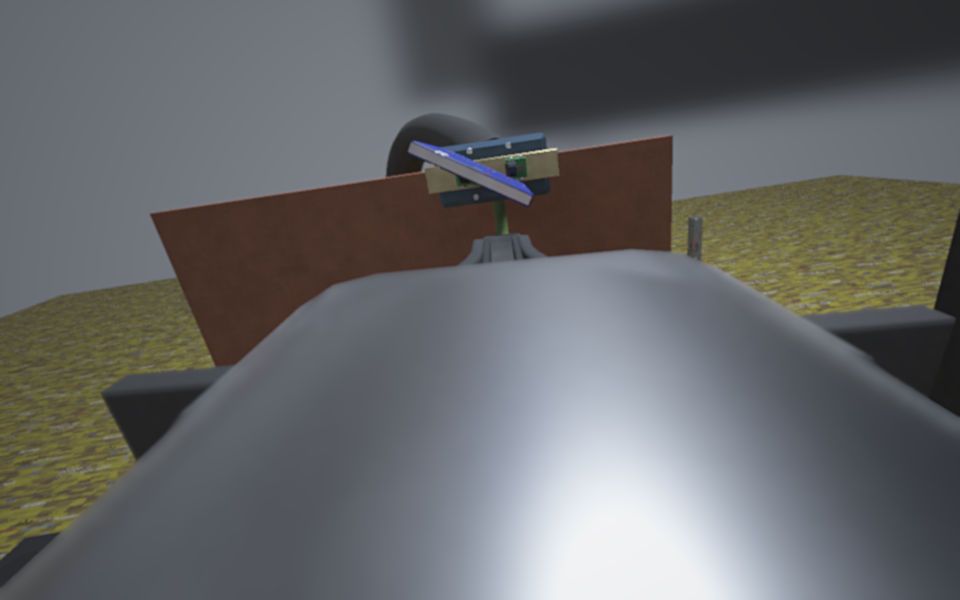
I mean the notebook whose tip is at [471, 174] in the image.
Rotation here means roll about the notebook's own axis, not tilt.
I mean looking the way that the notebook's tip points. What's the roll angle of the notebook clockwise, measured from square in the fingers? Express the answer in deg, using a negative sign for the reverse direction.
-31
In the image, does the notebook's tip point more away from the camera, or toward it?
Toward
